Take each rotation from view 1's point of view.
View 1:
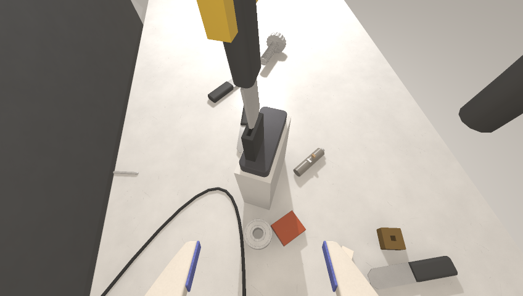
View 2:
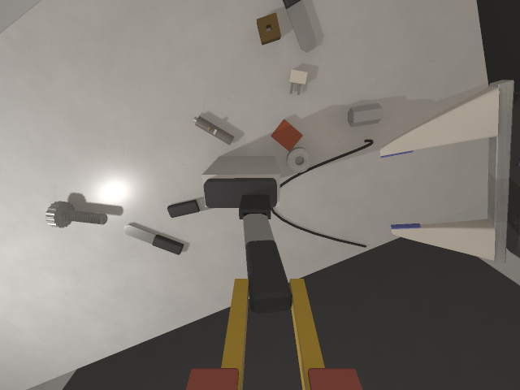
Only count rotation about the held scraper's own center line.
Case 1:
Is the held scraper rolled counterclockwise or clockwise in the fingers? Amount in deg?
0°
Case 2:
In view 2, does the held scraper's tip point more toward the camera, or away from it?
away
